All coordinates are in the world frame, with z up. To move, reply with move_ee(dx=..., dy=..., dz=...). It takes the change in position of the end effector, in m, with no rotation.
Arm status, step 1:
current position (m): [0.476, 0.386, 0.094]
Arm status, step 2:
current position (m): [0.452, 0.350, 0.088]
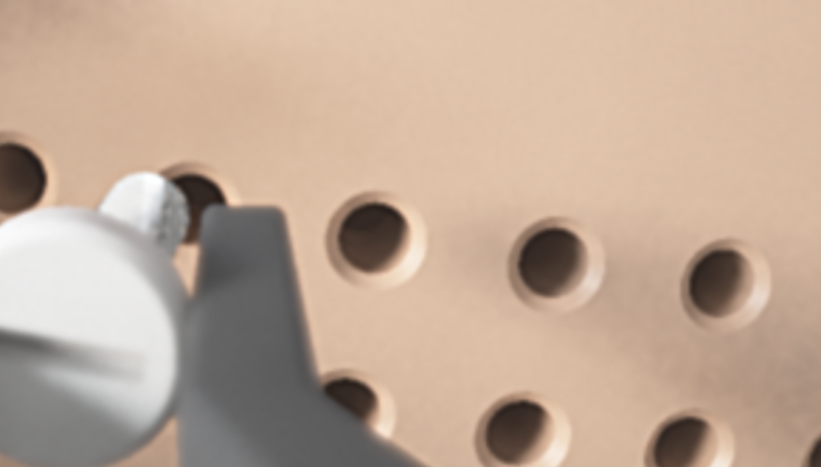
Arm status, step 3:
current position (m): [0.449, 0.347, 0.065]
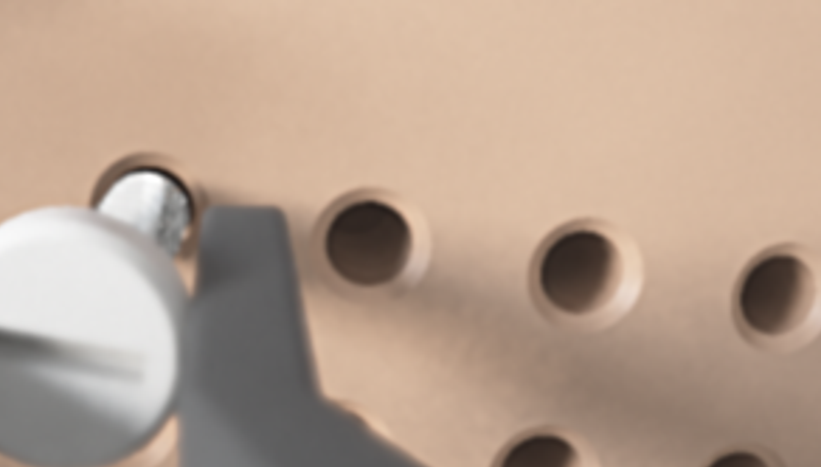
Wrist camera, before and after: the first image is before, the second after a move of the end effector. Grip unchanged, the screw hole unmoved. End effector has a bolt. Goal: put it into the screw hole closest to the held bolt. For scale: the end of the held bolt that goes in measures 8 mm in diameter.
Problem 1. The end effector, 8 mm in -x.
move_ee(dx=-0.008, dy=0.000, dz=0.000)

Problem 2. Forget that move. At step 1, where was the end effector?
[0.476, 0.386, 0.094]
